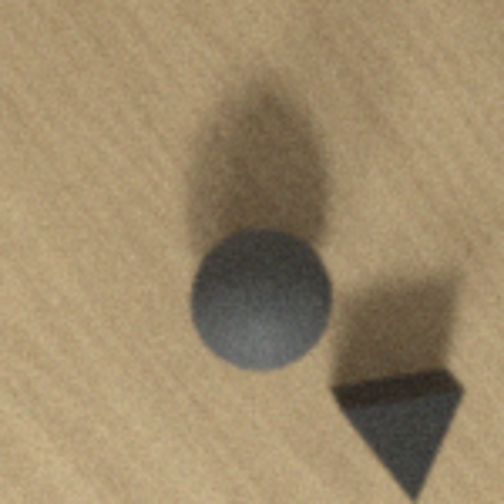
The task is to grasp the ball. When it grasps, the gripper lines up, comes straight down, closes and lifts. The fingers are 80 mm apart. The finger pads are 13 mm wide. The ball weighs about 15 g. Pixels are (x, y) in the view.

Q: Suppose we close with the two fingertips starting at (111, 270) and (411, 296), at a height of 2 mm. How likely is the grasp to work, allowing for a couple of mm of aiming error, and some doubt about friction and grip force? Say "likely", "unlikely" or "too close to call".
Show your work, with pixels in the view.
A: Way in: clear.
The fingers overlap it by 34 mm from their tips.
Width at the pads: 35 mm
Once gripped, the pads press on it head-on.
Weight: about 15 g
Center of mass: (261, 300), 2 mm horizontally from the middle of where it's gripped
The pads can hold that.
Answer: likely
